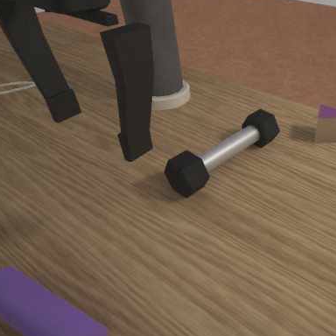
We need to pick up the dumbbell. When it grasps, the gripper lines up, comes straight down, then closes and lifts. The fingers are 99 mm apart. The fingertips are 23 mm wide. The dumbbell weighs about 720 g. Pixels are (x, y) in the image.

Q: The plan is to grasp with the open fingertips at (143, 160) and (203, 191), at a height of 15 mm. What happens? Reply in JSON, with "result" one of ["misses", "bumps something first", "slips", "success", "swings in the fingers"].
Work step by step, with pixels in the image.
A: Way in: clear.
The fingers overlap it by 28 mm from their tips.
Width at the pads: 53 mm
Once gripped, the pads press on it about 10° from head-on.
Weight: about 720 g
Center of mass: (227, 149), 75 mm horizontally from the middle of where it's gripped
That's more twist than the pads can resist.
Answer: {"result": "swings in the fingers"}
